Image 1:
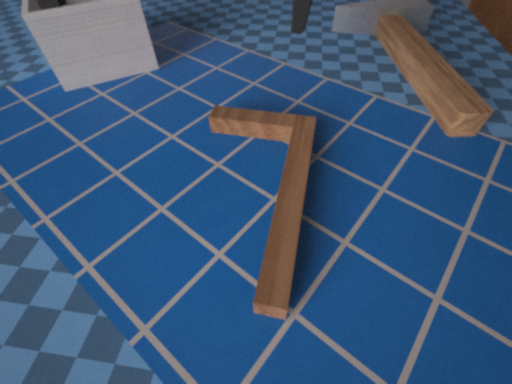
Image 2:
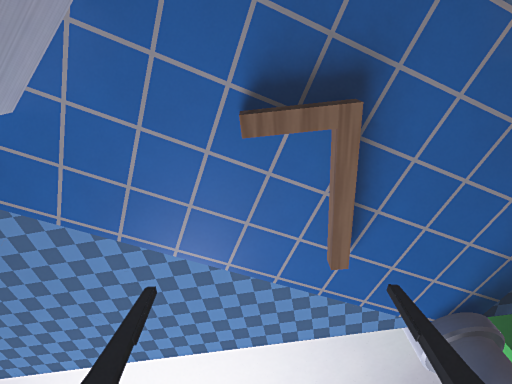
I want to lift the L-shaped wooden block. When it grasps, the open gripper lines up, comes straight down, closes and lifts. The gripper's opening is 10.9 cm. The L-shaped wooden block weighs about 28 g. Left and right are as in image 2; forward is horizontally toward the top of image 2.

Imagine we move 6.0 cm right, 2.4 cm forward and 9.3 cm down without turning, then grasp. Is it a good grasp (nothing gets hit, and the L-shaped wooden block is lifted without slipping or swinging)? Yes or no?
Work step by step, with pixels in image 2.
Open fingertips: [272, 166] and [416, 166]
Their height above the table: 0.7 cm
Way in: clear.
The fingers overlap it by 0.7 cm from their tips.
Width at the pads: 1.5 cm
Once gripped, the pads press on it about 5° from head-on.
Weight: about 28 g
Center of mass: [326, 174], 1.4 cm horizontally from the middle of where it's gripped
The pads can hold that.
Answer: Yes
